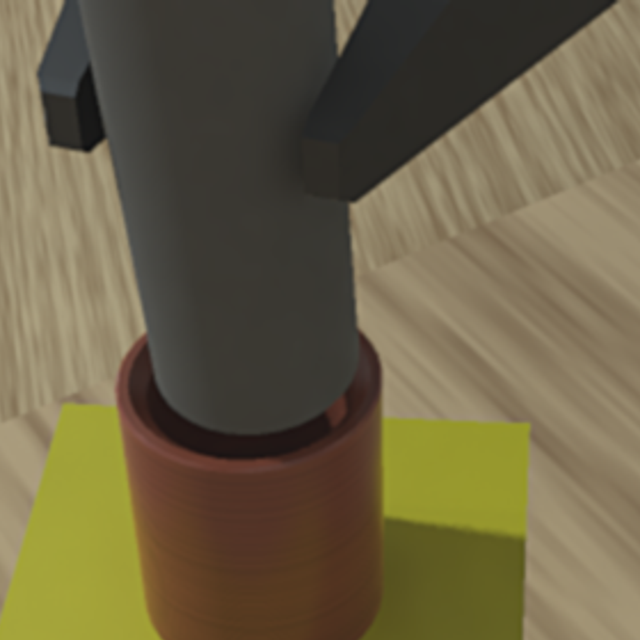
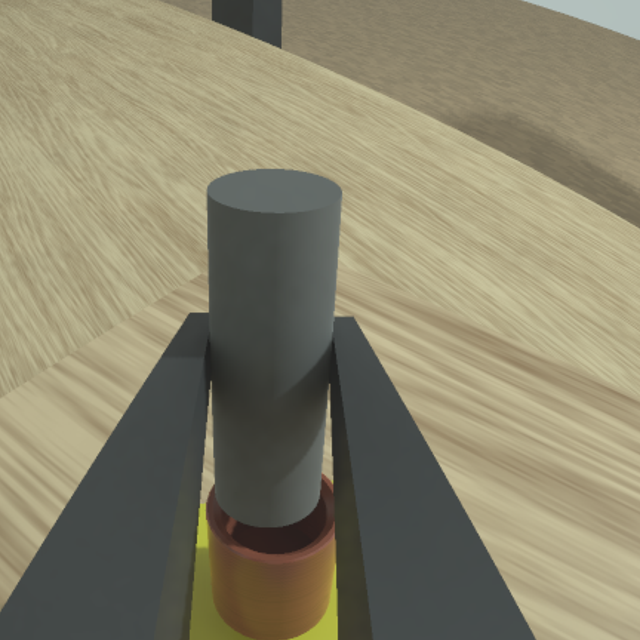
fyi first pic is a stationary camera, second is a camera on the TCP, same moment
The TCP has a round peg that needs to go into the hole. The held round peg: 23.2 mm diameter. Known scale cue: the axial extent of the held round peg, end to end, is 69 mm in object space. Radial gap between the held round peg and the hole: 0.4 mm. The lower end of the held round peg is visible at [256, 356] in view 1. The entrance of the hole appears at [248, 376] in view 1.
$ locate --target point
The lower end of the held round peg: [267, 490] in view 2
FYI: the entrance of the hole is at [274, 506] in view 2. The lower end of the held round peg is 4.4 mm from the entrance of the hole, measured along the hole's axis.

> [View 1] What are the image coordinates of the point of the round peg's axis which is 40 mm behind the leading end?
[216, 67]
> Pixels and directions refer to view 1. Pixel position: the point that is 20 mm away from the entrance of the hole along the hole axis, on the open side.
[237, 235]
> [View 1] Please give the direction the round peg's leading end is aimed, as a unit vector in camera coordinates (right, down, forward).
[0.12, 0.60, 0.79]
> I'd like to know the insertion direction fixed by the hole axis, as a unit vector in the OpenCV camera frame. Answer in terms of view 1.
[0.08, 0.69, 0.72]
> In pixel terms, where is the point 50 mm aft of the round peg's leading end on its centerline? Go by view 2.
[272, 287]
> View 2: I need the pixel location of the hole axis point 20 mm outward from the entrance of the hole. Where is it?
[276, 445]
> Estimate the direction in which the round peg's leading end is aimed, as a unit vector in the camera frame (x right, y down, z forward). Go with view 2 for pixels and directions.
[-0.02, 0.87, 0.50]
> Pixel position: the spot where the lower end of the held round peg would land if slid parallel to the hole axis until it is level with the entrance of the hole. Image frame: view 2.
[267, 502]
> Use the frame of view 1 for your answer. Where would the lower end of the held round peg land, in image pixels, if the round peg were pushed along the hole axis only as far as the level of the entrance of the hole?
[258, 385]
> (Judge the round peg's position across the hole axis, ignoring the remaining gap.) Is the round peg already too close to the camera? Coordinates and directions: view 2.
No
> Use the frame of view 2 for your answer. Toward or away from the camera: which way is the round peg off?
Away from the camera
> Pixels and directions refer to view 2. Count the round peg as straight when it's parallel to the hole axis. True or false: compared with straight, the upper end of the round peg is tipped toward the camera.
False
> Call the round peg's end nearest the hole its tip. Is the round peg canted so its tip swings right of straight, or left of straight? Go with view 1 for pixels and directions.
Right
